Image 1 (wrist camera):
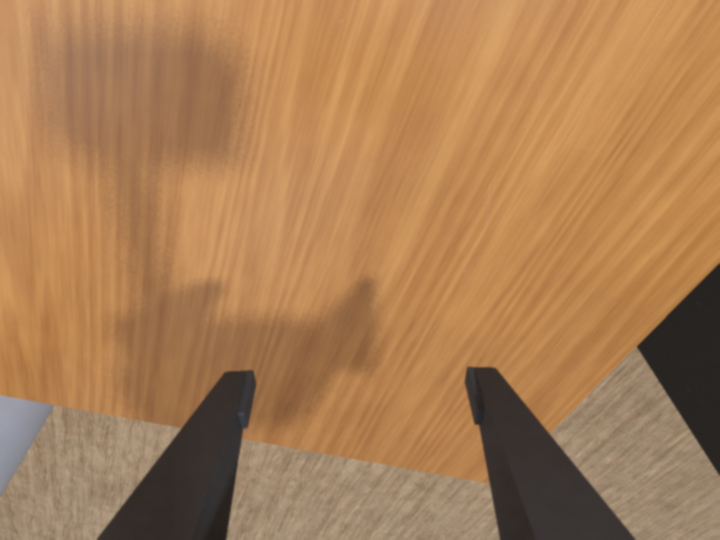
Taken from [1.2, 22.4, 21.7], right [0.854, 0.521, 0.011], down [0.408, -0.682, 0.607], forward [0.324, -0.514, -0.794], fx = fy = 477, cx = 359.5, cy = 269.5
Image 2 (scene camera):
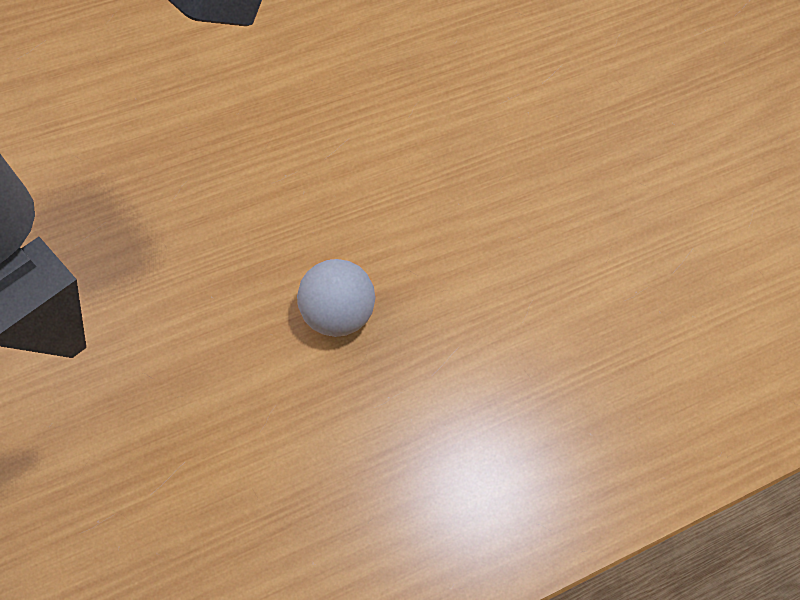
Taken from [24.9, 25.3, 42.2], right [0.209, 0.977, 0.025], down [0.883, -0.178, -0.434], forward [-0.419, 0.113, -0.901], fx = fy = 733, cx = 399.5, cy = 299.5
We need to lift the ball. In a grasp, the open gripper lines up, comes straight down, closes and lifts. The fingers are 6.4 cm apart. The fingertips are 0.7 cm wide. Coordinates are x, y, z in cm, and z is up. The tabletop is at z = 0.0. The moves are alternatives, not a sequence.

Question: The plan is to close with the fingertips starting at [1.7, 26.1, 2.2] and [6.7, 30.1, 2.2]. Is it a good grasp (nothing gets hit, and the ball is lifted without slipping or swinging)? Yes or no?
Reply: No

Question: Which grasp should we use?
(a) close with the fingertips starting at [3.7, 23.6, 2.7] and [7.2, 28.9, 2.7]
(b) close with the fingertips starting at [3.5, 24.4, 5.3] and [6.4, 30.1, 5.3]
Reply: (a)
